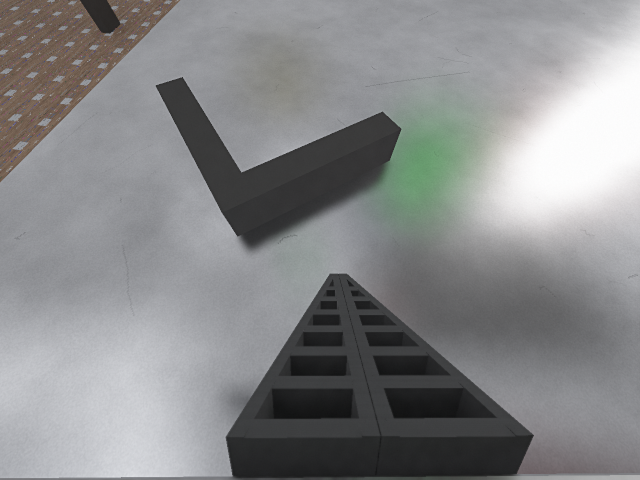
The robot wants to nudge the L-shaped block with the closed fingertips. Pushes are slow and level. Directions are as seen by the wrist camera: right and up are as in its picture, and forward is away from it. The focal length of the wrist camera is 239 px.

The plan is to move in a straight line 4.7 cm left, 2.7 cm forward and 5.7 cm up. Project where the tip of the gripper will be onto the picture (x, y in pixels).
[253, 175]

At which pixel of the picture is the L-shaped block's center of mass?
[260, 157]

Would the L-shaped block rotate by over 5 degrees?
Yes.

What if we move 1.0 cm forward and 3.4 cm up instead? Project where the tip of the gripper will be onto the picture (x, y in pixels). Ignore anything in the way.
[336, 212]

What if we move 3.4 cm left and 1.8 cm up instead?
[264, 244]
